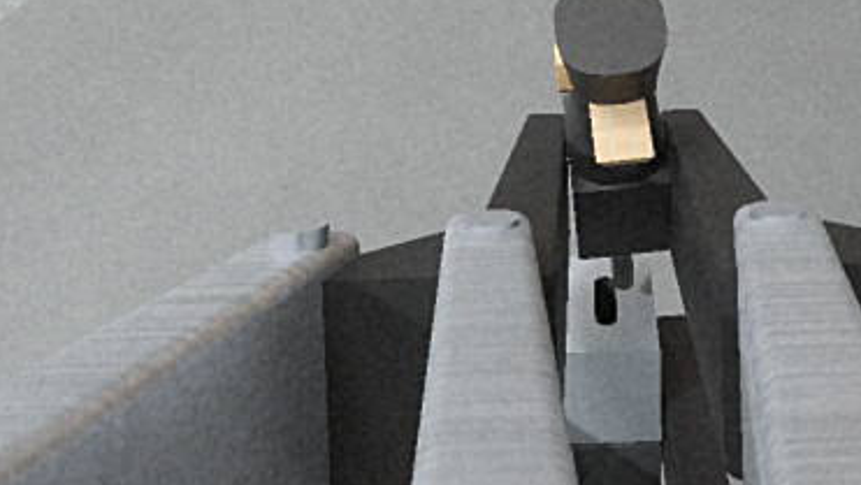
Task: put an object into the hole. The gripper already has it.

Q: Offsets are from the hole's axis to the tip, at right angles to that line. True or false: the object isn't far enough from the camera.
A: False

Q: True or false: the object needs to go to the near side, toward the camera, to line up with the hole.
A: True

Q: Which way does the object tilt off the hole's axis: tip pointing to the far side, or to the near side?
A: Far side

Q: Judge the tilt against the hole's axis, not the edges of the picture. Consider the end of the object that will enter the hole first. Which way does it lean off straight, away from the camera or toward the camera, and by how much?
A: Away from the camera, 27°
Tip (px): (620, 256)
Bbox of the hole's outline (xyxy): [593, 276, 617, 325]
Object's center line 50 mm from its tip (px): (610, 26)
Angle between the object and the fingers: 47 degrees
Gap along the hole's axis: 5 mm
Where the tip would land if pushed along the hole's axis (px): (620, 285)
